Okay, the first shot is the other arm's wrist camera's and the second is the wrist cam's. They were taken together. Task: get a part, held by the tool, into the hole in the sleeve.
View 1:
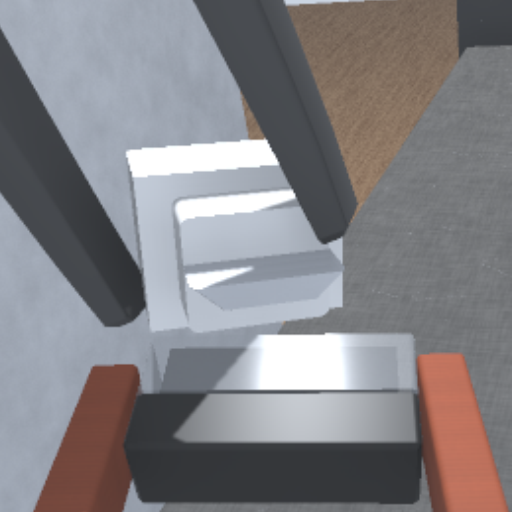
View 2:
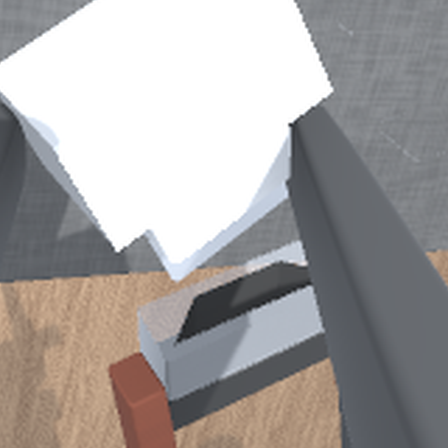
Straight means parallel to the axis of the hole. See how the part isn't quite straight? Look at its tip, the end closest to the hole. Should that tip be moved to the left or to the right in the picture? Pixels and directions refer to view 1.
Left
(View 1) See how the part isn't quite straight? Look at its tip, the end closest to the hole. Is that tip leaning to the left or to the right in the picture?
Right
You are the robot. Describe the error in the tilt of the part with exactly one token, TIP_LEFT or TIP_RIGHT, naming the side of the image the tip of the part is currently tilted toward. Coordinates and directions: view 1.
TIP_RIGHT
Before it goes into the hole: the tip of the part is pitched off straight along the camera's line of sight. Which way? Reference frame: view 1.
Toward the lens
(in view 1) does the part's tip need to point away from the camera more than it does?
yes
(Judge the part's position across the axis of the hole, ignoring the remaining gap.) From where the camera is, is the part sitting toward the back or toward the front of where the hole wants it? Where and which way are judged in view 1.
back
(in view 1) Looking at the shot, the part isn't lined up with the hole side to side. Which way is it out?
Left
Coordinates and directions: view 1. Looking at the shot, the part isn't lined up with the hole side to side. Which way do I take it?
Right
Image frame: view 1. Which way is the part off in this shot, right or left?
It's off to the left.
